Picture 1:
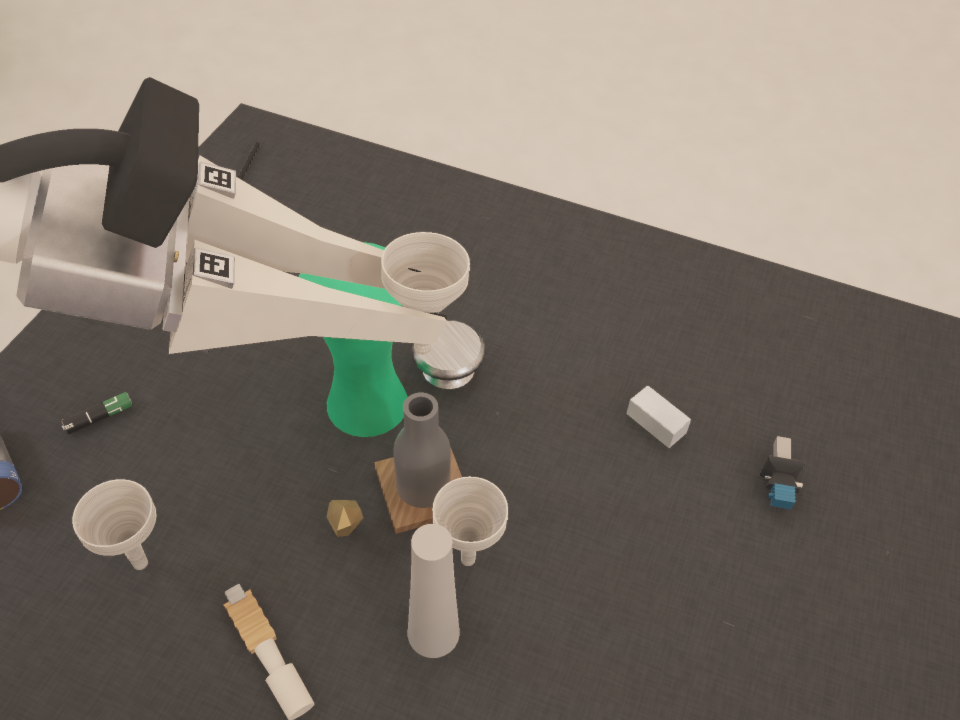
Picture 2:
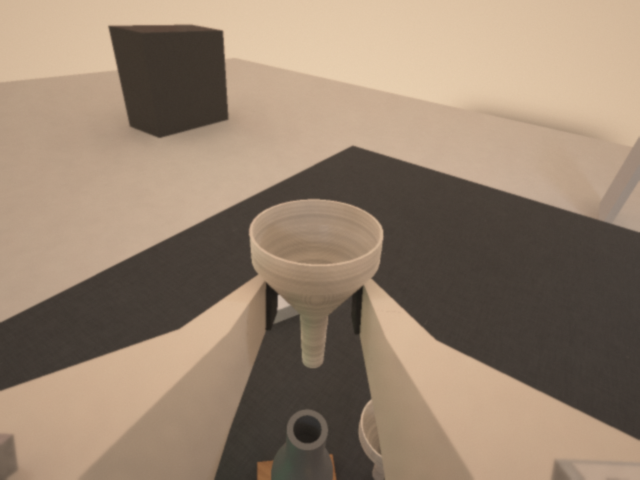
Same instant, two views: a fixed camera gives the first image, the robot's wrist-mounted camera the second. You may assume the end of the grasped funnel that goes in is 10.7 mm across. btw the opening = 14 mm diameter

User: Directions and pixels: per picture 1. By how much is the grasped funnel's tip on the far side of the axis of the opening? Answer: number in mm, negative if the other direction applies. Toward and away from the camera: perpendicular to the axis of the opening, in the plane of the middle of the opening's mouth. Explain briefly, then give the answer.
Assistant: Picture 1: tip at (422,348), opening at (420,406)
Picture 2: tip at (312,359), opening at (307,428)
Let g be the gap along the axis, d the offset away from picture 1's camera, and s the offset to the right in picture 1
s ≈ 1.8 mm
In picture 1 it looks 30.3 mm out along the axis: 0.58 g + 0.81 d = 30.3
In picture 2 it looks -1.2 mm across the axis (right is positive): -1.0 d + 0.04 s = -1.2
Solving: g = 50.5 mm, d = 1.3 mm
So: 1.3

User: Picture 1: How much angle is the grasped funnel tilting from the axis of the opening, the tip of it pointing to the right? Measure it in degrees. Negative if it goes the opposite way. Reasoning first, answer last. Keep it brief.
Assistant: Tip at (422,348)
50 mm back along its center line: (425,278)
If it were straight, that would be at (420,283)
The difference has a component of 4.5 px to the right
At about 2.07 px/mm, that's 4.5 / 2.07 = 2.2 mm
Its upper end leans asin(2.2 / 50) = 3° that way, so its tip points to the left
So: -3

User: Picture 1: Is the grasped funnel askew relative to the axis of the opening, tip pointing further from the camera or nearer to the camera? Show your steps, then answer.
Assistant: If it were straight, the grasped funnel would be seen about 39° from end-on
It's seen about 43° from end-on
Its upper end leans 43 - 39 = 4° further from the camera, so its tip points nearer to the camera
So: nearer
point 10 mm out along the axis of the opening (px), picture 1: (420,396)
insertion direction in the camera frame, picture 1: [-0.03, 0.62, 0.78]
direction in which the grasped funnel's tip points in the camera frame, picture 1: [-0.07, 0.67, 0.74]
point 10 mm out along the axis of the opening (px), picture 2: (308,417)
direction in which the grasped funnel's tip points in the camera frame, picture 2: [-0.03, 0.84, 0.53]
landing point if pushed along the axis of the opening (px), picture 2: (305,424)
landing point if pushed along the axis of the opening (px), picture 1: (423,404)

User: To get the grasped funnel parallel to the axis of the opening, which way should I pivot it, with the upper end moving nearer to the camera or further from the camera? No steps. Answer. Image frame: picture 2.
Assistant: nearer
